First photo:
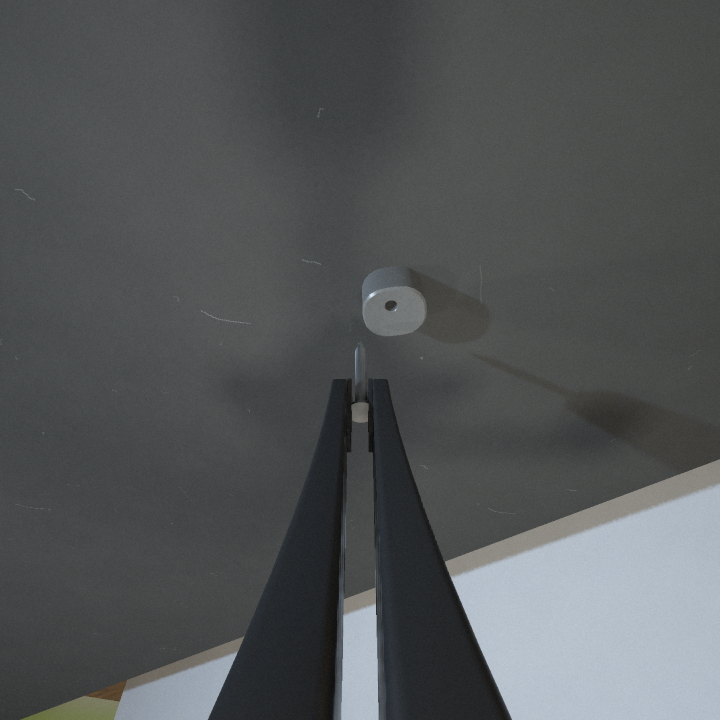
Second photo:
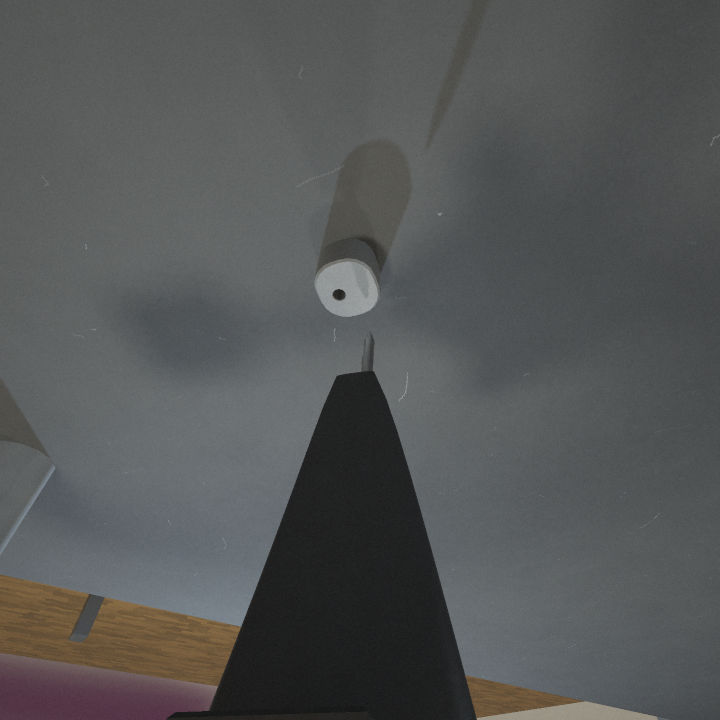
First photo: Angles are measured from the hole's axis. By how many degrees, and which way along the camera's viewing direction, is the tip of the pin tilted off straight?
3° away from the camera
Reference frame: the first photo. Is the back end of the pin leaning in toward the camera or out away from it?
toward
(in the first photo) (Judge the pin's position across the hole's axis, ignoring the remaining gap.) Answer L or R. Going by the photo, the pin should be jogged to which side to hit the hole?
R
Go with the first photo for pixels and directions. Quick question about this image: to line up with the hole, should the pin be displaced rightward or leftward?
It should be displaced rightward.
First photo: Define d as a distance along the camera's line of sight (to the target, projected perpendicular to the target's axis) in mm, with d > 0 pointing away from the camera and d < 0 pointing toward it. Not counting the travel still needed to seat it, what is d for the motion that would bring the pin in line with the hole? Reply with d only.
-9.1
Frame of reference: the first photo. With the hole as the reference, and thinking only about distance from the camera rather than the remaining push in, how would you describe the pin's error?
Further from the camera than the target
